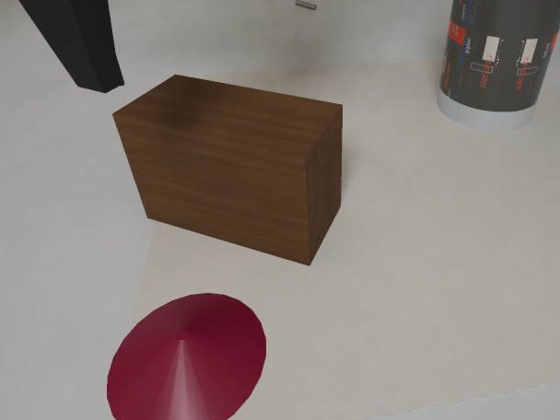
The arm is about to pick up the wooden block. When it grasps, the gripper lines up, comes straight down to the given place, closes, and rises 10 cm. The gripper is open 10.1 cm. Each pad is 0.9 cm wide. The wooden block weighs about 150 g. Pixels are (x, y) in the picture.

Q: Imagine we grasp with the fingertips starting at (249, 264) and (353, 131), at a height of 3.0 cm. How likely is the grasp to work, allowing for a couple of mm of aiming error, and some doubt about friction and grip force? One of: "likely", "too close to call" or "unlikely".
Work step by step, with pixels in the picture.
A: Way in: clear.
The fingers overlap it by 3.2 cm from their tips.
Width at the pads: 4.3 cm
Once gripped, the pads press on it head-on.
Weight: about 150 g
Center of mass: (238, 165), 3.9 cm horizontally from the middle of where it's gripped
The pads can hold that.
Answer: likely
